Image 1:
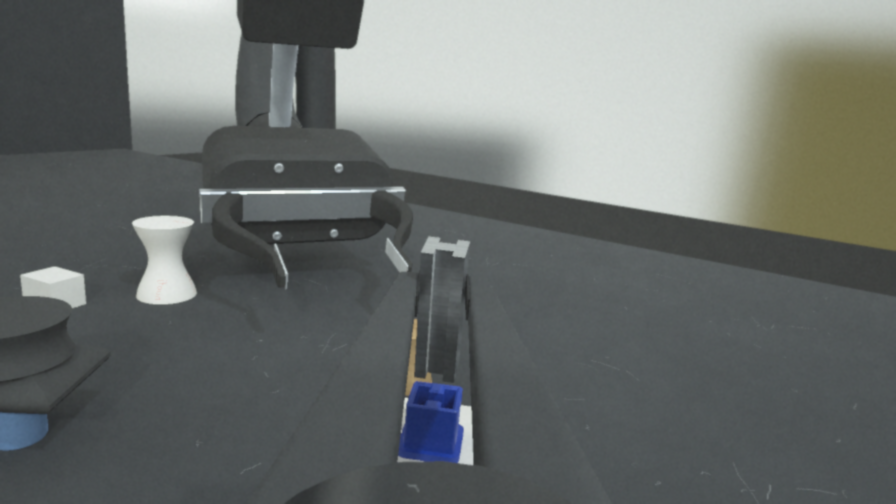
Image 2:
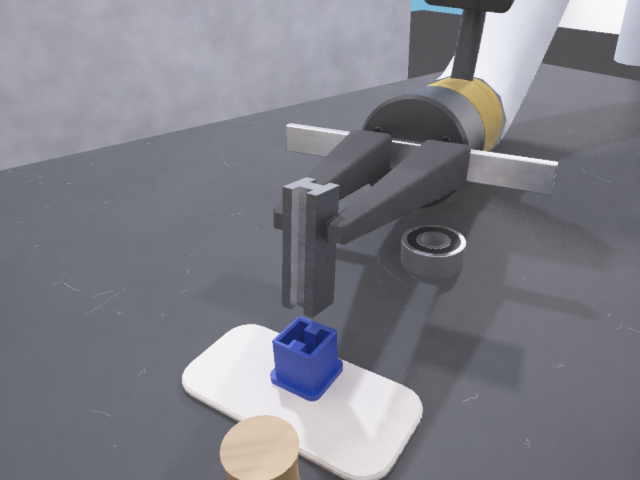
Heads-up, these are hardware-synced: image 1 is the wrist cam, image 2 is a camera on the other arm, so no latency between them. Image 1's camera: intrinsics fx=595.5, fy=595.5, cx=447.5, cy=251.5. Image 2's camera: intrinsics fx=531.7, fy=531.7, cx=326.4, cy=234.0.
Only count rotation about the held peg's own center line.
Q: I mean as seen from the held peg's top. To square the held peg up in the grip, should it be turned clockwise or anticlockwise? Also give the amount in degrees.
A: 8° anticlockwise

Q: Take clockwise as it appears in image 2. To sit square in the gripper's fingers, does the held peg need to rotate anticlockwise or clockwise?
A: anticlockwise

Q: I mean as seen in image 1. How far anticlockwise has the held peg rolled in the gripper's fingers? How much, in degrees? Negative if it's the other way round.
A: -8

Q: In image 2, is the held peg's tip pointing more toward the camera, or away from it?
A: away
